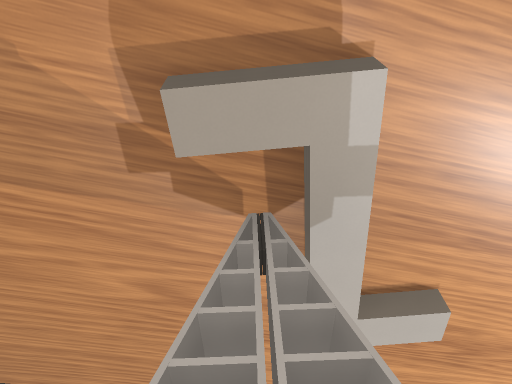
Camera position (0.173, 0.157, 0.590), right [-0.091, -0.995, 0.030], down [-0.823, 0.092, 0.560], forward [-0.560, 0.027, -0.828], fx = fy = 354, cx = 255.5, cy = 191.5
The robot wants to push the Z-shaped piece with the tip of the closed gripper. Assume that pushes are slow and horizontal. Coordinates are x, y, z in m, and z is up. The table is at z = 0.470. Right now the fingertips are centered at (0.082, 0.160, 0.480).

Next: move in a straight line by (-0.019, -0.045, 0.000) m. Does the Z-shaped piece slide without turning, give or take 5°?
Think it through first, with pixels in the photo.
The push goes from (260, 225) to (368, 250).
In the photo, it goes mostly right.
The center of mass is at (334, 237). Projected to the push's height, it's at (335, 241).
The push's line passes through the center of mass.
Pushing right, through the center of mass, slides it with almost no turn.
Answer: Yes
